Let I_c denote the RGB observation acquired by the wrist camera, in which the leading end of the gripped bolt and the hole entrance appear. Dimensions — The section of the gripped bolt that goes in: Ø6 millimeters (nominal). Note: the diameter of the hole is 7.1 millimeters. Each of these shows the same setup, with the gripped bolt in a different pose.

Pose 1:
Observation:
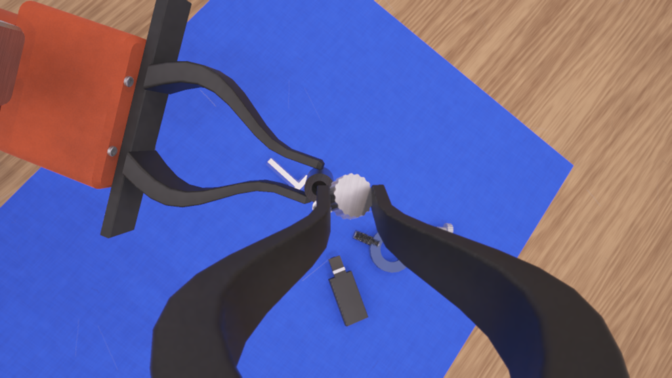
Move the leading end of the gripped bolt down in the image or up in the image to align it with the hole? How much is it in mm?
up, 2.0 mm
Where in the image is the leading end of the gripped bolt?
(319, 207)
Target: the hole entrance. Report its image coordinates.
(319, 188)

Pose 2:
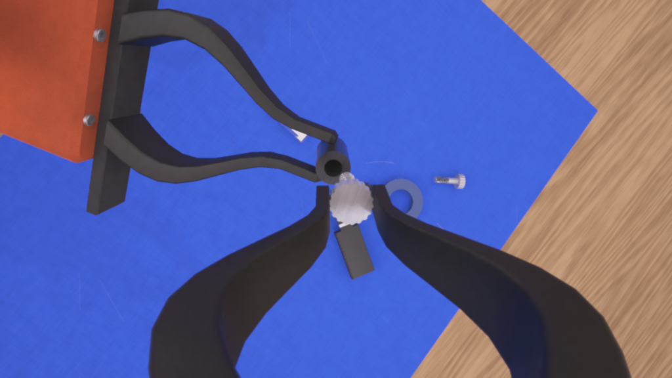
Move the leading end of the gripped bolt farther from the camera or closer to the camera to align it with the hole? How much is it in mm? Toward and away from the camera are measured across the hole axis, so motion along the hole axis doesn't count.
closer, 4.4 mm
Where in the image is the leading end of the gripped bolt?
(346, 179)
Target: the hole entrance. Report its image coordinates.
(333, 168)

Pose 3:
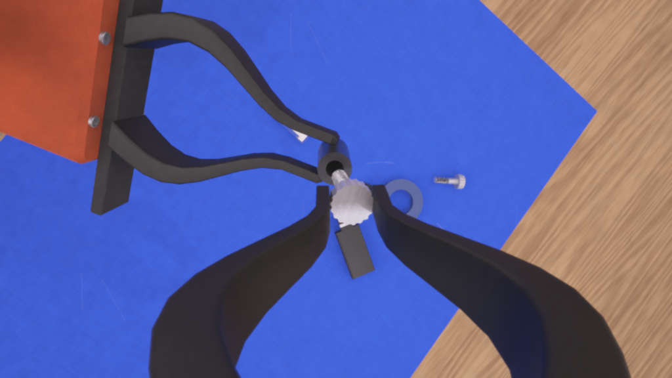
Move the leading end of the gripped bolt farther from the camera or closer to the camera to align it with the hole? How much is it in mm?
closer, 1.9 mm
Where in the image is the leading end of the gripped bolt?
(339, 176)
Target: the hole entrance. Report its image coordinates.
(334, 169)
